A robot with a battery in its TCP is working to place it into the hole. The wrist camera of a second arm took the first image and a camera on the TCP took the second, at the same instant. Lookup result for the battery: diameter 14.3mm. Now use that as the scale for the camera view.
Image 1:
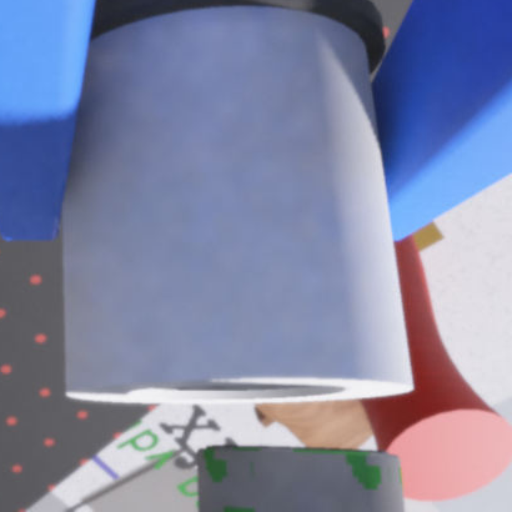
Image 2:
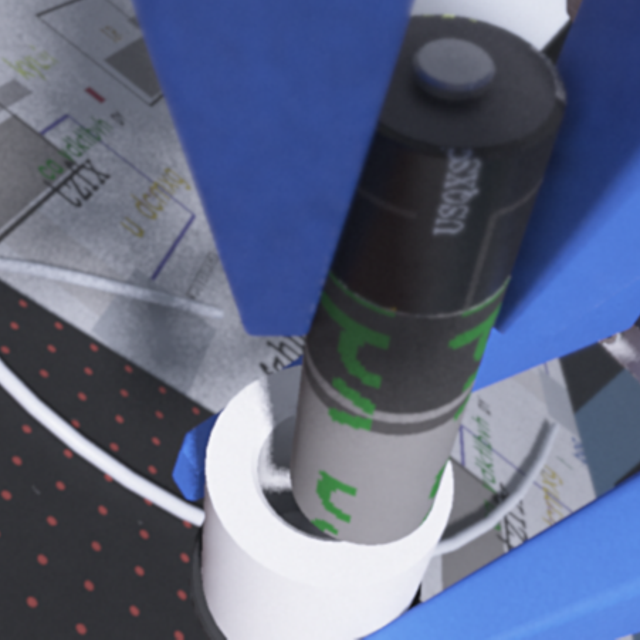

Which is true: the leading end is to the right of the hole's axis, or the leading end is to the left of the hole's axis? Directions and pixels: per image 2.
Right
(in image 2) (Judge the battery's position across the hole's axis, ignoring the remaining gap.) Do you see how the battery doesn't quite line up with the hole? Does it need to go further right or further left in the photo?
It needs to go further left.
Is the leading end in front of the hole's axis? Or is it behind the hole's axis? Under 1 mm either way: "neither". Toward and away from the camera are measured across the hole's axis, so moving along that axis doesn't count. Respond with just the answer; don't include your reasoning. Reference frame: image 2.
In front
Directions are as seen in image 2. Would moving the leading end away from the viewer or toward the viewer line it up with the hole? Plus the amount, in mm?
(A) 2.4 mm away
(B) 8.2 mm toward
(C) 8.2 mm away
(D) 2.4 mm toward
A
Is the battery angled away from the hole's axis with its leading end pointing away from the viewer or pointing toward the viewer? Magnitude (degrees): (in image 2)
Toward, 1 deg
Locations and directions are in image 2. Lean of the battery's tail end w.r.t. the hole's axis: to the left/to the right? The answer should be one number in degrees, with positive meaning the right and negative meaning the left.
-2
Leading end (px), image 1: x=294, y=448
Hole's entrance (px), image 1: x=232, y=393
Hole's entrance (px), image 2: x=328, y=467
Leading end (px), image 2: x=362, y=479
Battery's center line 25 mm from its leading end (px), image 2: x=396, y=322
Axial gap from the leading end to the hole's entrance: 4.0 mm
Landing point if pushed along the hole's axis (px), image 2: x=357, y=498
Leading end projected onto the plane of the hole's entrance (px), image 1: x=289, y=392
